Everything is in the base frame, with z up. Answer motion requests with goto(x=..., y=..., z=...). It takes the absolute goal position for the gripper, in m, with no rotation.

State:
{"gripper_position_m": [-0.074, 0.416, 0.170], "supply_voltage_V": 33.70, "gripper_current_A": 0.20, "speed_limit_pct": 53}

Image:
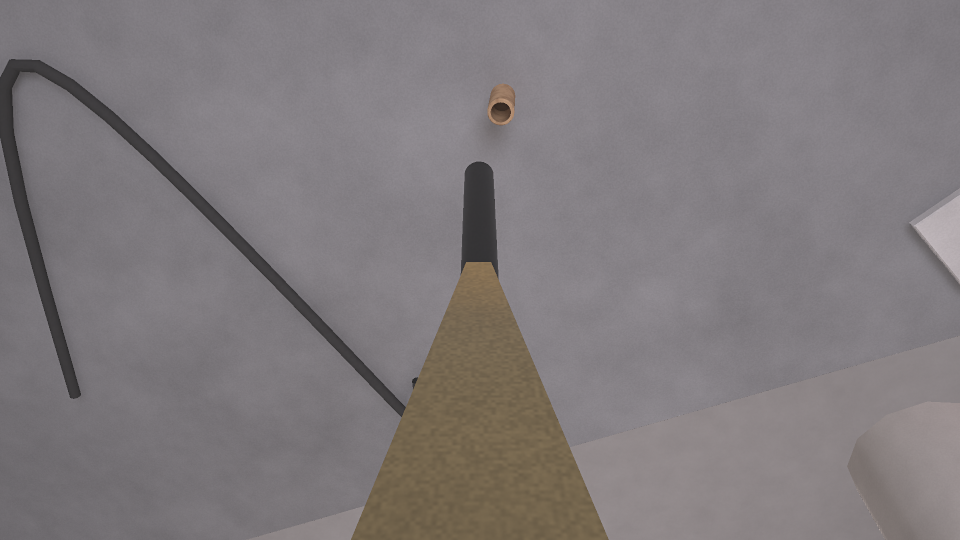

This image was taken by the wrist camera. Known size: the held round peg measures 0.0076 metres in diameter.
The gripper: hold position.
goto(x=-0.074, y=0.416, z=0.170)
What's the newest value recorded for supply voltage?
33.70 V
